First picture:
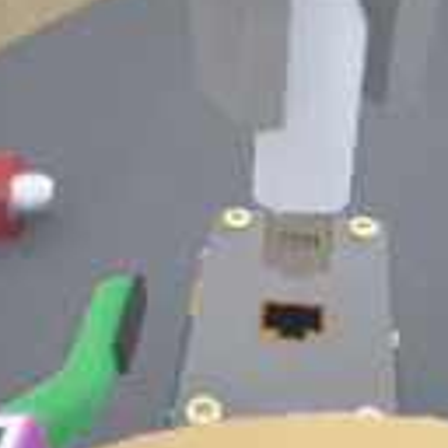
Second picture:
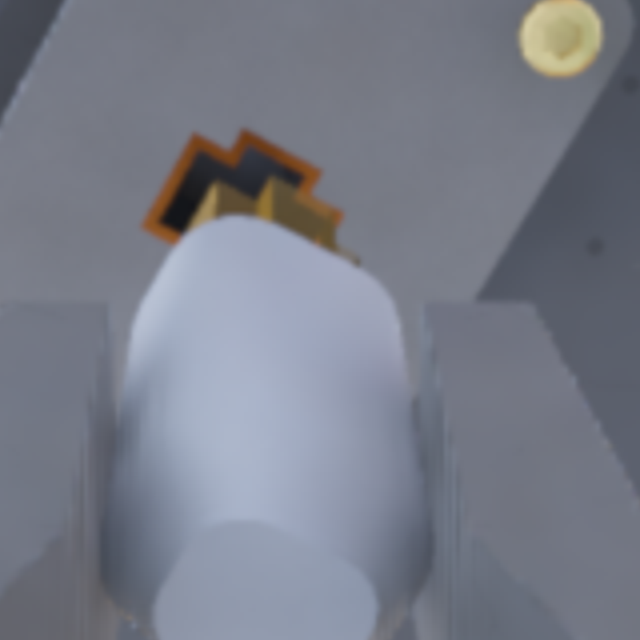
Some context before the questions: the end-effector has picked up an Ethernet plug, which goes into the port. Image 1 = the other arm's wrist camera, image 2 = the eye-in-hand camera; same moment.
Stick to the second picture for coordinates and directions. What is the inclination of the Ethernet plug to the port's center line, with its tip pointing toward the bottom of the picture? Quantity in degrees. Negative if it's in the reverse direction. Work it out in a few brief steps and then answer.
Tip at (265, 254)
50 mm back along its center line: (265, 603)
If it were straight, that would be at (315, 525)
The difference has a component of 79.3 px toward the bottom of the picture
At about 19.01 px/mm, that's 79.3 / 19.01 = 4.2 mm
Its tail end leans asin(4.2 / 50) = 5° that way, so its tip points toward the top of the picture
Final answer: -5

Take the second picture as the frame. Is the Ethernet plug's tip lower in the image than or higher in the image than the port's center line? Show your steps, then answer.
Tip at (265, 254), port at (242, 220)
Gap along the axis ≈ 17.7 mm
Pushed straight in, it lands at (255, 197)
Its miss has a component of 22.9 px toward the top of the picture
Scale that way ≈ 12.01 px/mm
Offset = 22.9 / 12.01 = 1.9 mm
Final answer: Higher
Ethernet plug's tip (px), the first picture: (296, 261)
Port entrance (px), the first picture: (292, 317)
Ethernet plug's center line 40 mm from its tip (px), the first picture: (310, 54)
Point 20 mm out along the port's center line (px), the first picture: (297, 244)
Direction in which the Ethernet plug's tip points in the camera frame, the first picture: [-0.07, 0.80, 0.60]
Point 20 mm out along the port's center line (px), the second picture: (253, 289)
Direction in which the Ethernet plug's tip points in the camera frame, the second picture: [0.00, -0.36, 0.93]
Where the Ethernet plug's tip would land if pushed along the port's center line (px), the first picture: (292, 325)

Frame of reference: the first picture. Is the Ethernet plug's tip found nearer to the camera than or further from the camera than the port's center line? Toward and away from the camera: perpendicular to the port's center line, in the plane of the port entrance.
Nearer

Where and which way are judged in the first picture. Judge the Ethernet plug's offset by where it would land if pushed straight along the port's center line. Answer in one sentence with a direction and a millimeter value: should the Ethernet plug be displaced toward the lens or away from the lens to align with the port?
It should be displaced 2.2 mm away from the lens.
